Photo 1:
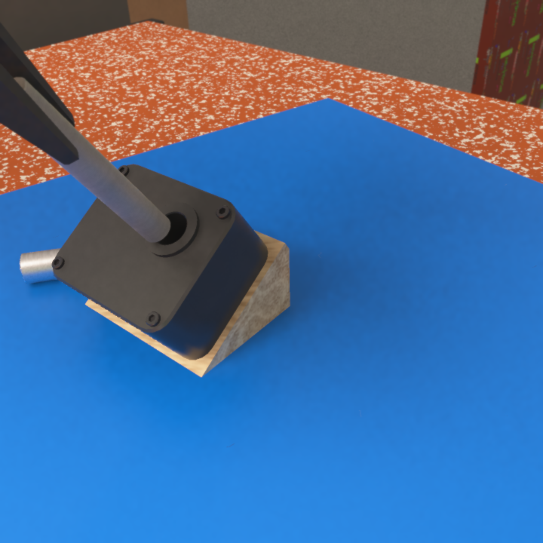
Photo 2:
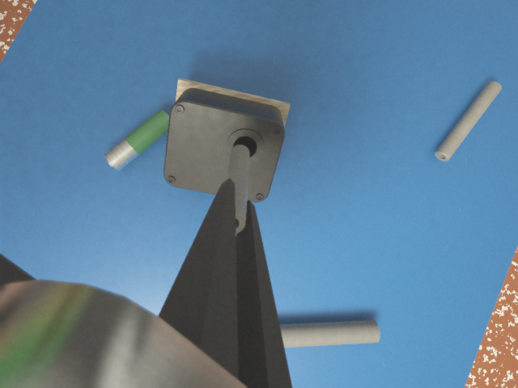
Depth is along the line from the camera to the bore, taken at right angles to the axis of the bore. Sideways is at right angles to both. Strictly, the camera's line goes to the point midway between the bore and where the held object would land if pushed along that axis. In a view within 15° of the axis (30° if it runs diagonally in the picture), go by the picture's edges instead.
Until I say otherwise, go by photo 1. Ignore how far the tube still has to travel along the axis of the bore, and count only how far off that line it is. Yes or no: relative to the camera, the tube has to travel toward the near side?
Yes

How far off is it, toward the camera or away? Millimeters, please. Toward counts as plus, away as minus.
-1.4 mm

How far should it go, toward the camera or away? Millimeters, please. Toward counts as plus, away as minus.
+1.4 mm

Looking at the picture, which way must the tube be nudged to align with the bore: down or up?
Up
